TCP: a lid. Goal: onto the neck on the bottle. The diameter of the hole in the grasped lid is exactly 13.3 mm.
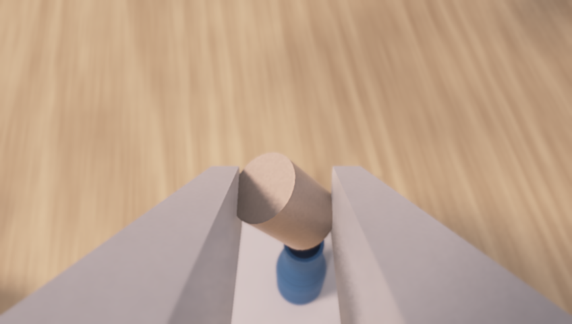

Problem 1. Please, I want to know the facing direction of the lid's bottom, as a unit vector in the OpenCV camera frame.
[0.55, 0.43, 0.72]
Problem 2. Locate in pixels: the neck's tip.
(304, 242)
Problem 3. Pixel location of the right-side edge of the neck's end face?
(324, 244)
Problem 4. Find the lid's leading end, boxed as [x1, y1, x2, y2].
[278, 185, 337, 250]
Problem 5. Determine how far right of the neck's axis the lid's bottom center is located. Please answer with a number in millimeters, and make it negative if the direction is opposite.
0.0
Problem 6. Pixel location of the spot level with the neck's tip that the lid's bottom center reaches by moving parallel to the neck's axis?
(304, 242)
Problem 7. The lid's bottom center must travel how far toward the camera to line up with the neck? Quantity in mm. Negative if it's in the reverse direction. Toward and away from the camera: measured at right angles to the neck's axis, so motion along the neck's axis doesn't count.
0.0
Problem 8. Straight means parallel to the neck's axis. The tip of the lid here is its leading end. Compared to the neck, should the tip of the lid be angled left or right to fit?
Left.
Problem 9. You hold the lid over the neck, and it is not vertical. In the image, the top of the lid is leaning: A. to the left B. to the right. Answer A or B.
A
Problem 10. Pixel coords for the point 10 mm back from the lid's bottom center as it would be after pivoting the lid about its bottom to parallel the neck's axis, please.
(308, 201)
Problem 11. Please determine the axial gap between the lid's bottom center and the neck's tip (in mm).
20.0
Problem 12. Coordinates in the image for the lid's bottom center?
(306, 216)
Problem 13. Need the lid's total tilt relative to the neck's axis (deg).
33
